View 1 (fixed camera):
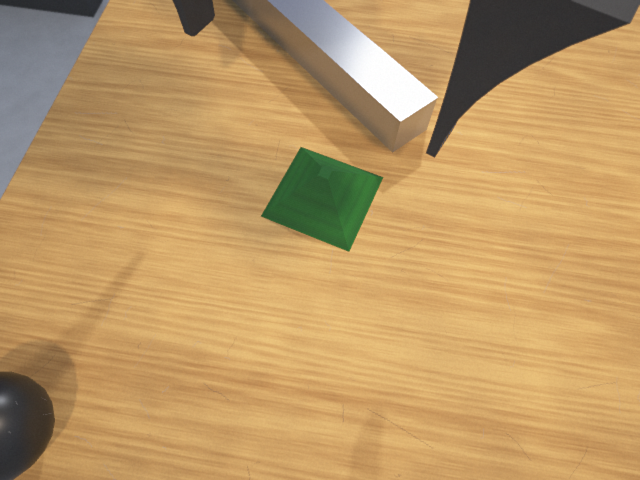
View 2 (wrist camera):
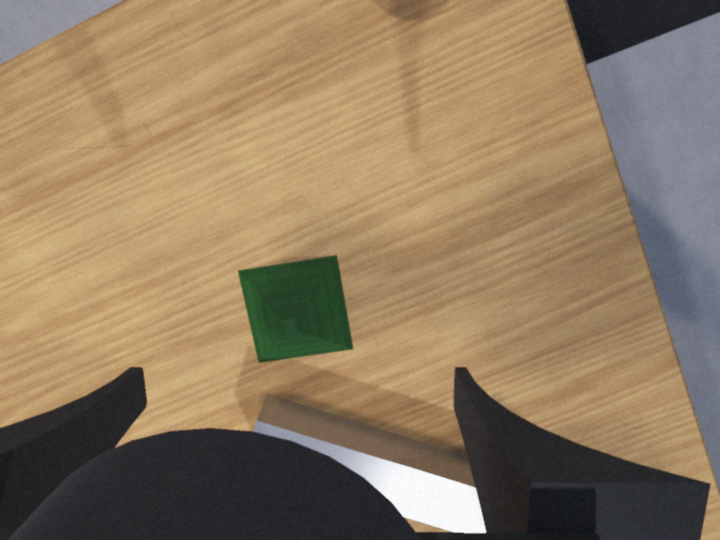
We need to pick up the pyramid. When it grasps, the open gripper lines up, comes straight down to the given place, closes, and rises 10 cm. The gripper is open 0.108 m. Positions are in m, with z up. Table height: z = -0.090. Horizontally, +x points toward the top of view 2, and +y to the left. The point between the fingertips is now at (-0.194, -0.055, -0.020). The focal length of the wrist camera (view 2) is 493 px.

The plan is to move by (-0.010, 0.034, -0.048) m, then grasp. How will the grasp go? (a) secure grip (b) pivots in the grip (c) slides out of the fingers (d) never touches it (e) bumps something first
d
